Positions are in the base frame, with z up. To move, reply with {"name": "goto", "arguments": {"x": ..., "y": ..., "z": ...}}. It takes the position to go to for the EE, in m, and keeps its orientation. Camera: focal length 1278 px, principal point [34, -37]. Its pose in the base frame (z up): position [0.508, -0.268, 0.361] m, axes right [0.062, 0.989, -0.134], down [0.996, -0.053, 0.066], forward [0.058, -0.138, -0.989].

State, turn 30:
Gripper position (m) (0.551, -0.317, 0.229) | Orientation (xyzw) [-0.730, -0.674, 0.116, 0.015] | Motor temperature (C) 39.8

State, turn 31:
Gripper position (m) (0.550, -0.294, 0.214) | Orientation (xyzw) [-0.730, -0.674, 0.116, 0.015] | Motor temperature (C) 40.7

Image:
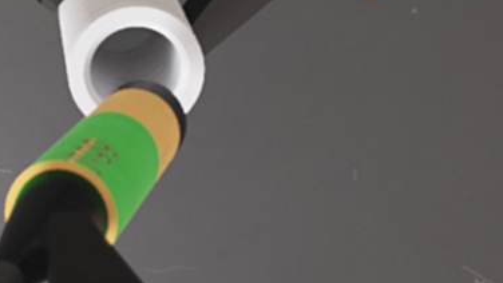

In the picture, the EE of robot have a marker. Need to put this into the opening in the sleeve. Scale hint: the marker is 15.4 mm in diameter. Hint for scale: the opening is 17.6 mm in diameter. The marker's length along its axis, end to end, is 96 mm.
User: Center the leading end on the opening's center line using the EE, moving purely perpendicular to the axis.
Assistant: {"name": "goto", "arguments": {"x": 0.546, "y": -0.294, "z": 0.215}}
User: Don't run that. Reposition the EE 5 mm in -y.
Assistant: {"name": "goto", "arguments": {"x": 0.550, "y": -0.299, "z": 0.214}}
